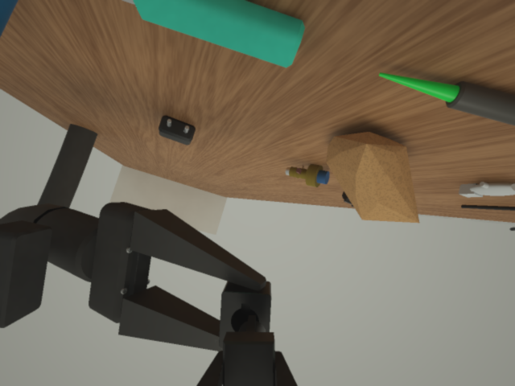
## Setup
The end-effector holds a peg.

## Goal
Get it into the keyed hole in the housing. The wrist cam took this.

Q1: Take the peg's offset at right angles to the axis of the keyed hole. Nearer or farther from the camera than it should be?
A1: farther
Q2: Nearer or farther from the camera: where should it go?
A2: nearer
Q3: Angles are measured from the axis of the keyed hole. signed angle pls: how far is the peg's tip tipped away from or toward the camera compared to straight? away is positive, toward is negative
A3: +10°
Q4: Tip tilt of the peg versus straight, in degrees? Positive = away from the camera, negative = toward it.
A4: +10°
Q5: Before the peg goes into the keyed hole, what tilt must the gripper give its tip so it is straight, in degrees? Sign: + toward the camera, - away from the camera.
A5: +10°
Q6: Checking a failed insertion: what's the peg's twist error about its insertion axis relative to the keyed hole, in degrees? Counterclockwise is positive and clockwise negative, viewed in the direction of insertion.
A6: 3°
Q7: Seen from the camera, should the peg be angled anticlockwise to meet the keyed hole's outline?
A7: No
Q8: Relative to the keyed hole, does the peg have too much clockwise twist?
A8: No.
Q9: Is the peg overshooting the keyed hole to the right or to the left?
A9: right
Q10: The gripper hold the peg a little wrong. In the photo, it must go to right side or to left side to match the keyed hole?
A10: Left side
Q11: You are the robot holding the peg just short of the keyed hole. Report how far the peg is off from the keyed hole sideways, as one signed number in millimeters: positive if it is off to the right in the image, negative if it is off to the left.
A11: +5.5 mm
